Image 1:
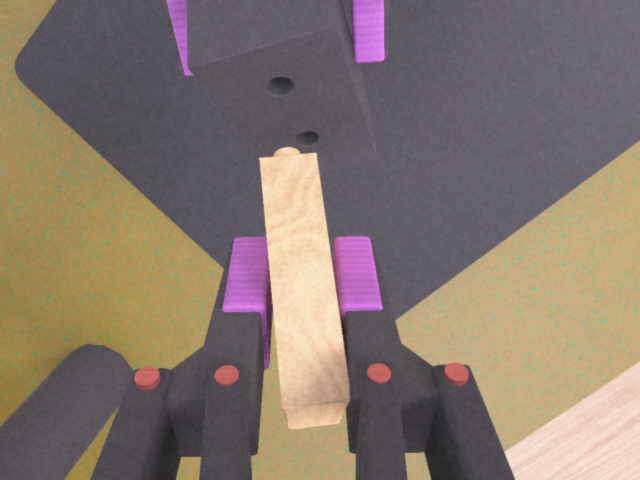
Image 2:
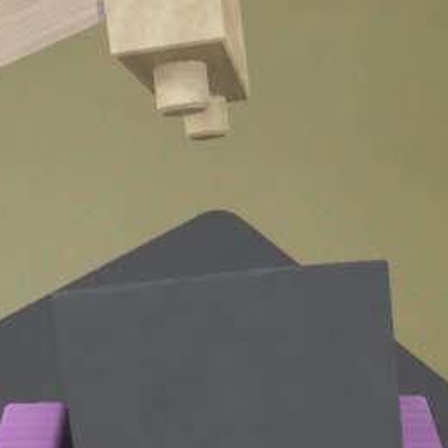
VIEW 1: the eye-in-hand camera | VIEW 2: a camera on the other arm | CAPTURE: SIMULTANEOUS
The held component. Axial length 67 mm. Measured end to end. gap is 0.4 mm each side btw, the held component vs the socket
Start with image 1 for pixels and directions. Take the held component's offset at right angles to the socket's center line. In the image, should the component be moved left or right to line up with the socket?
Right
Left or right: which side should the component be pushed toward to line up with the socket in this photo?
right
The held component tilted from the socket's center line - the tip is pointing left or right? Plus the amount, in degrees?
Left, 1 degree
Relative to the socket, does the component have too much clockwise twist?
Yes.
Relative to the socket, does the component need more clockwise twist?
No.
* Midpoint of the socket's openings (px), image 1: [294, 115]
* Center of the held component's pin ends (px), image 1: [288, 179]
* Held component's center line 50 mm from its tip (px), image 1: [307, 347]
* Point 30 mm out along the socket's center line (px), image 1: [304, 200]
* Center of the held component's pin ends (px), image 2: [197, 126]
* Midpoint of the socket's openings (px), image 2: [188, 278]
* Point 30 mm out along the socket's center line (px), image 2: [164, 72]
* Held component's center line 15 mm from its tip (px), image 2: [184, 20]
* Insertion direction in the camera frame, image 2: [0.11, 0.98, 0.16]
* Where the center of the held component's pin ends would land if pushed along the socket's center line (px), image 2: [214, 275]
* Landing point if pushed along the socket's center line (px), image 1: [282, 118]
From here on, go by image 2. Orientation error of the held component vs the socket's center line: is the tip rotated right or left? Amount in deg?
Right, 1 degree
